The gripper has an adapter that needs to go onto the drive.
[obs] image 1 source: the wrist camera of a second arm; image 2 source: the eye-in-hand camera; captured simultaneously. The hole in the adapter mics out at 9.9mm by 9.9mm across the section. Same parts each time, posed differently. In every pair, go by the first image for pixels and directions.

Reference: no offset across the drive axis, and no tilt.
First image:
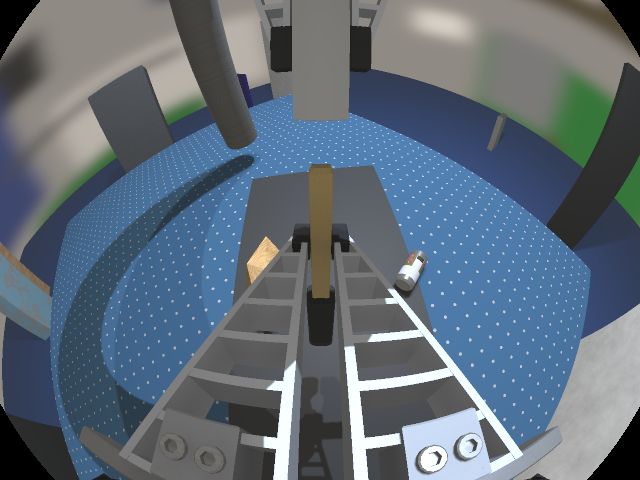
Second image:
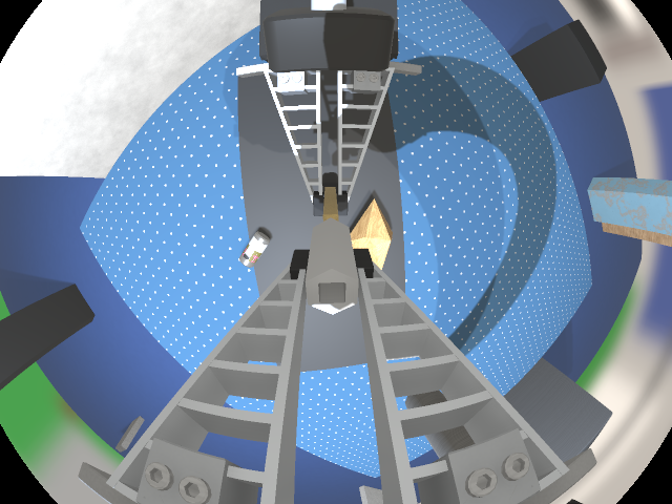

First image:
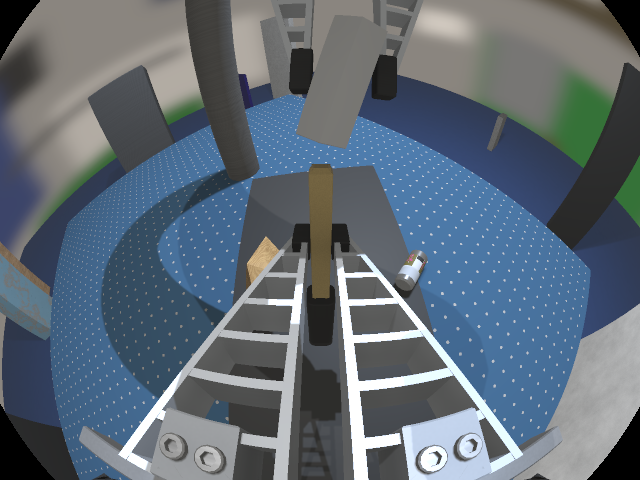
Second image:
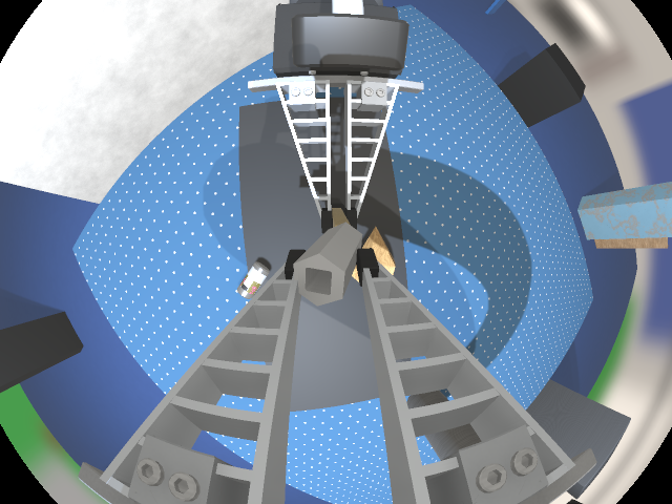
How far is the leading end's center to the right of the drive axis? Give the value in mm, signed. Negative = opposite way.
0
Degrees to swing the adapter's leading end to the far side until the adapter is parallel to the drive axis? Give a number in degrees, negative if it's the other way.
1
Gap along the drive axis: 11 mm

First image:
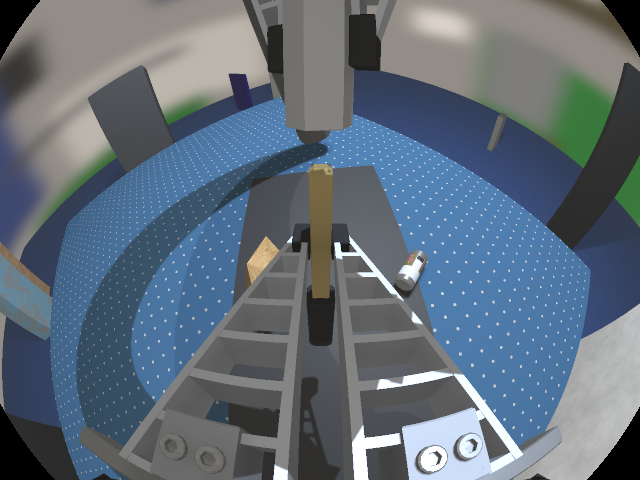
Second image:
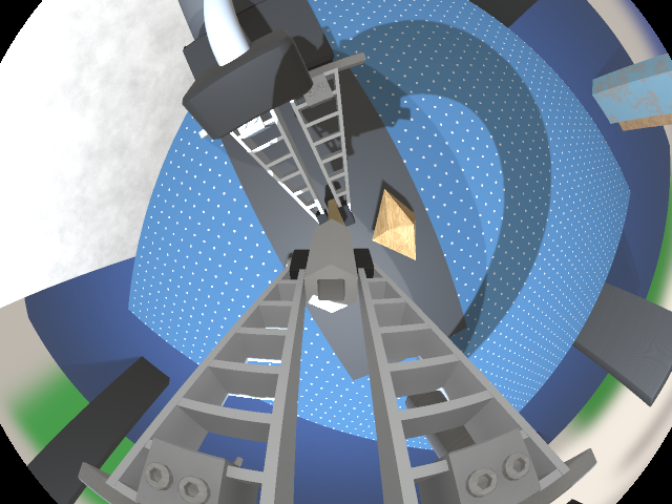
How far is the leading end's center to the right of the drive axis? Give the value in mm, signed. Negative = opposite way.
0
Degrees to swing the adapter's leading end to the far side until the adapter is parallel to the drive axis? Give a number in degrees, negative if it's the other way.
-3
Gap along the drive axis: 17 mm

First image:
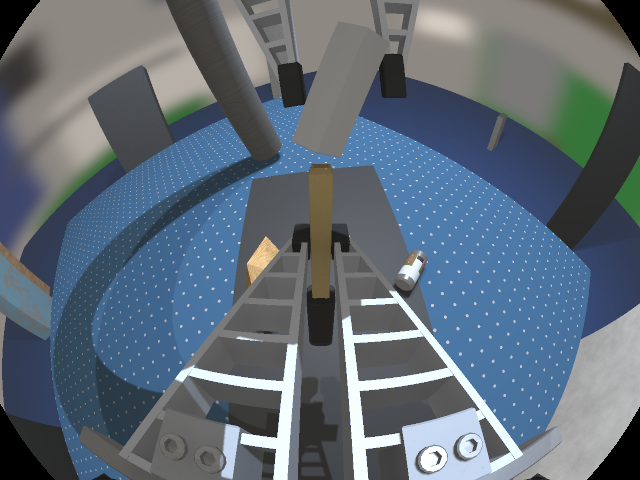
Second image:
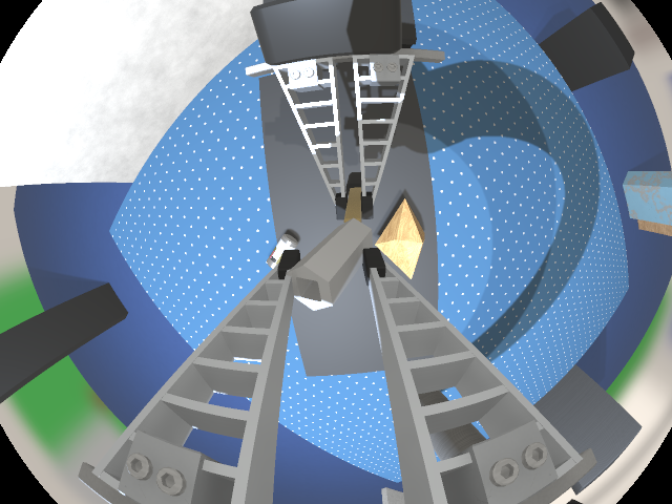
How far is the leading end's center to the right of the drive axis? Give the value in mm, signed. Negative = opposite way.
-2
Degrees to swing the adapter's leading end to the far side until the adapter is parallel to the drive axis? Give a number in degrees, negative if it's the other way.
-1
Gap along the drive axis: 8 mm
